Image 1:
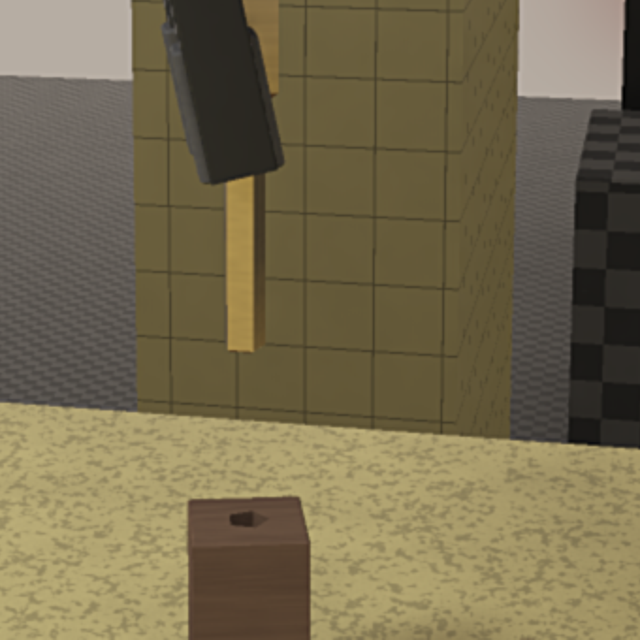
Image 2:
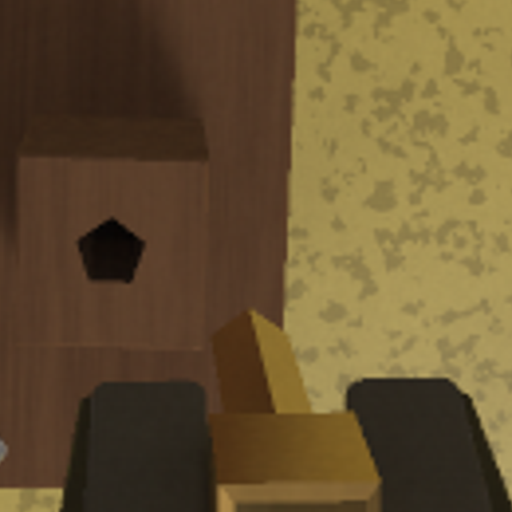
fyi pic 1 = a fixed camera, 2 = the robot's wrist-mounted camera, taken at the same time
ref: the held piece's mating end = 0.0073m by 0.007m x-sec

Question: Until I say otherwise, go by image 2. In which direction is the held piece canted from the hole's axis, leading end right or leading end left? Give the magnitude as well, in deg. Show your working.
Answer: Leading end at (249, 346)
50 mm back along its center line: (283, 494)
If it were straight, that would be at (277, 496)
The difference has a component of 6.8 px right
At about 13.65 px/mm, that's 6.8 / 13.65 = 0.5 mm
Its back end leans asin(0.5 / 50) = 1° that way, so its leading end points left
So: Left, 1°
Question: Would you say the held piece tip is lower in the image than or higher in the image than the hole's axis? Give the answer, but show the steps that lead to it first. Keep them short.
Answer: Leading end at (249, 346), hole at (110, 253)
Gap along the axis ≈ 38.5 mm
Pushed straight in, it lands at (234, 270)
Its miss has a component of 17.7 px down in the image
Scale that way ≈ 8.89 px/mm
Offset = 17.7 / 8.89 = 2.0 mm
So: Lower
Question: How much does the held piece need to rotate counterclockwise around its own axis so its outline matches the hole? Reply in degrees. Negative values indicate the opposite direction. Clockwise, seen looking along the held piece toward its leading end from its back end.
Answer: -2
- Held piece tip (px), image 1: (243, 347)
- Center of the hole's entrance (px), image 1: (247, 519)
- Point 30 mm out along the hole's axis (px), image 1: (246, 366)
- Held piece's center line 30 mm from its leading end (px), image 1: (243, 182)
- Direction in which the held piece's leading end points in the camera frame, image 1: [0.00, 0.98, 0.21]
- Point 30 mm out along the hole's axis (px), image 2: (105, 308)
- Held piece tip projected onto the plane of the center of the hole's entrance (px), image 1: (244, 551)
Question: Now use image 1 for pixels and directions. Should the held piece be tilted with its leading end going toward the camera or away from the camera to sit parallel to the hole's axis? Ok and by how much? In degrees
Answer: Toward, 1°
